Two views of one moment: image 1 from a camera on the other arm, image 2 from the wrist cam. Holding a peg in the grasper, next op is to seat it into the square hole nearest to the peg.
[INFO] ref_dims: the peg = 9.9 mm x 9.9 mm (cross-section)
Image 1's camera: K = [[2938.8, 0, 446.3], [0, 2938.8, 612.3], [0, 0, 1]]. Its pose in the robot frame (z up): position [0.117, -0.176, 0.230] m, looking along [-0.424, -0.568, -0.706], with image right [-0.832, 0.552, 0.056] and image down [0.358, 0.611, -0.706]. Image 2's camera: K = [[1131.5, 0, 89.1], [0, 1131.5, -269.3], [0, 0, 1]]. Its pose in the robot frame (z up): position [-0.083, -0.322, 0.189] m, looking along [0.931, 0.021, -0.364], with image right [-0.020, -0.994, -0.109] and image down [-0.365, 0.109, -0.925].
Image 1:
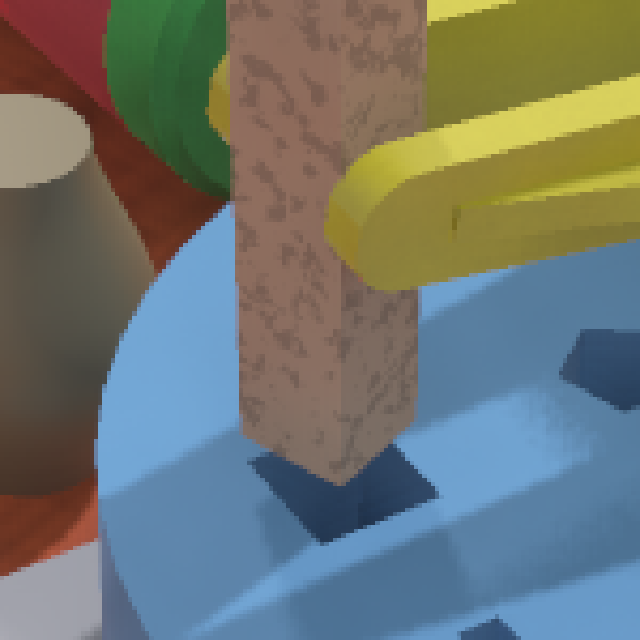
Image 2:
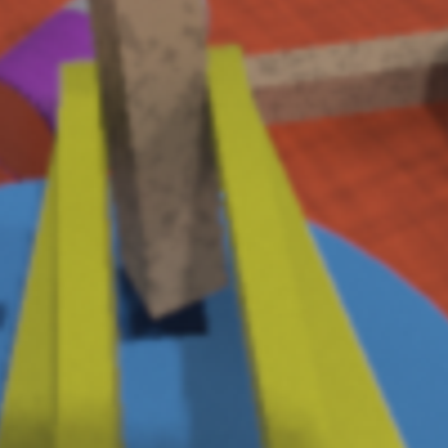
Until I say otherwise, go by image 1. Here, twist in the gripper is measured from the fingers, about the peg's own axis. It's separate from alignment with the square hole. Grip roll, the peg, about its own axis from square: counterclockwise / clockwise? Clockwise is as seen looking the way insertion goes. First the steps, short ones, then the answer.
Across its lower end, its midline runs from (286, 411) to (372, 455)
Square in the fingers, that would run from (300, 402) to (357, 464)
So it's rolled about 21° counterclockwise
So: Counterclockwise

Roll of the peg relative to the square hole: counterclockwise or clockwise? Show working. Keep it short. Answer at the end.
Across its lower end, its midline runs from (286, 411) to (372, 455)
Matched to the square hole, that would run from (300, 402) to (357, 464)
So it's rolled about 21° counterclockwise
So: Counterclockwise

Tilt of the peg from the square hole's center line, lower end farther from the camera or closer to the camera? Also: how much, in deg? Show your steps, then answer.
If it were straight, the peg would be seen about 48° from end-on
It's seen about 47° from end-on
Its back end leans 48 - 47 = 1° closer to the camera, so its lower end points farther from the camera
So: Farther, 1°

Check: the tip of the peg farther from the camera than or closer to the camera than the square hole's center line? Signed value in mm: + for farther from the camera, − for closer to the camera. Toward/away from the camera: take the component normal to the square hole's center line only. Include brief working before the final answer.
Image 1: lower end at (328, 433), square hole at (344, 478)
Image 2: lower end at (173, 277), square hole at (158, 299)
Let g be the gap along the axis, d the offset away from image 1's camera, and s the offset to the right in image 1
s ≈ -1.3 mm
In image 1 it looks 3.5 mm out along the axis: 0.74 g + 0.67 d = 3.5
In image 2 it looks 2.2 mm out along the axis: 0.67 g - 0.42 d - 0.61 s = 2.2
Solving: g = 3.2 mm, d = 1.7 mm
So: 1.7

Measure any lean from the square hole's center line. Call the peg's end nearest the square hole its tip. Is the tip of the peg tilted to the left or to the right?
The tip is tilted to the right.

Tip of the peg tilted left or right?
Right

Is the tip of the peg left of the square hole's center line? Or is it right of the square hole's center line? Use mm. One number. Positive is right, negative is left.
-1.3

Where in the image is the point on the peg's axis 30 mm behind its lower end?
(328, 124)

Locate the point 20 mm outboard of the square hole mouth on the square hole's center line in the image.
(352, 280)

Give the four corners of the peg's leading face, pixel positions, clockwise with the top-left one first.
(253, 440), (318, 383), (403, 426), (339, 485)

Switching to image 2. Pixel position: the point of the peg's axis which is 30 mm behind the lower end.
(151, 71)

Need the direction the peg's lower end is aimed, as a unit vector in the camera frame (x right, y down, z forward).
[0.11, 0.94, 0.33]

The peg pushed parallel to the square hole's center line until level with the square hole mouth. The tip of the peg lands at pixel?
(176, 296)

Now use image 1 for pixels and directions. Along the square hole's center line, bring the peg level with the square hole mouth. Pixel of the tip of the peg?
(327, 463)

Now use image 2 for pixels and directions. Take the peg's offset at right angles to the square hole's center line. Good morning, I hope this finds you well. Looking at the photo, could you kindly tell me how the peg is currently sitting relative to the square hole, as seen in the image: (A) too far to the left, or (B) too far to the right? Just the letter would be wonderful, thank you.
B

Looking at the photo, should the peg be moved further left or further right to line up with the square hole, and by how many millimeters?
Further left, 2.1 mm

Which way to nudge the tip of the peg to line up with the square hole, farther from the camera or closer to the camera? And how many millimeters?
Closer, 0.2 mm
